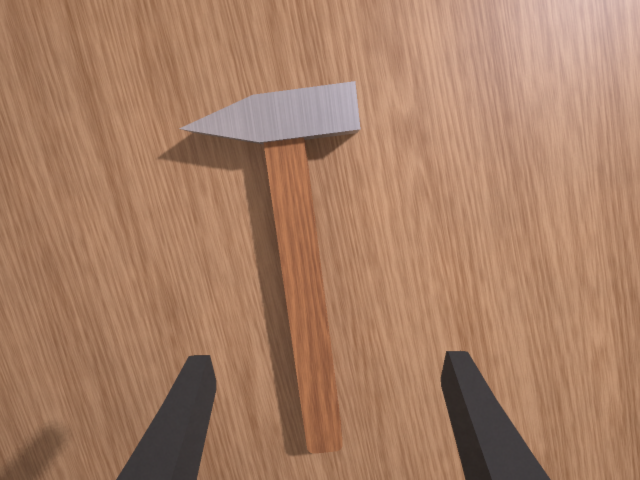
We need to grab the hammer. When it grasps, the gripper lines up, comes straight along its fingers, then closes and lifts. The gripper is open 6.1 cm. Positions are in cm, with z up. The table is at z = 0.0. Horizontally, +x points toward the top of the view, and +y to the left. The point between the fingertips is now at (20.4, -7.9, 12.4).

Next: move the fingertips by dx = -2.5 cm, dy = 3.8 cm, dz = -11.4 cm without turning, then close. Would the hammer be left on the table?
Yes
